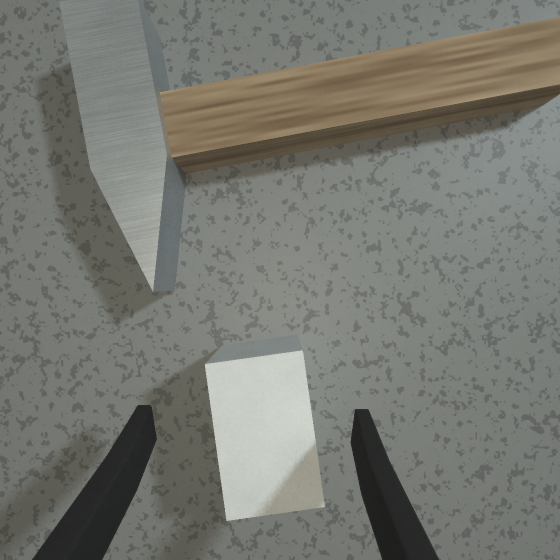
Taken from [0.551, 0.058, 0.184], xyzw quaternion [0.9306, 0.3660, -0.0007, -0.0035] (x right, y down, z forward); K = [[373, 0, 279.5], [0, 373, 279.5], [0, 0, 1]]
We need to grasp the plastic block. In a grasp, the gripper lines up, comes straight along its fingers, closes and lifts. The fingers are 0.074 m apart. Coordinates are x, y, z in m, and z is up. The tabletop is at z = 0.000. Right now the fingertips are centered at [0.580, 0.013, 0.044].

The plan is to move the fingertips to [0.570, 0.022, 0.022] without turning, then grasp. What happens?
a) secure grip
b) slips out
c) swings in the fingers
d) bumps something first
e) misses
a

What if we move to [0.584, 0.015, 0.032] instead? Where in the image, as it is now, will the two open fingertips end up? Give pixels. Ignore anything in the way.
[175, 414] and [357, 417]

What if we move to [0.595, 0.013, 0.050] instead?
[181, 456] and [387, 459]
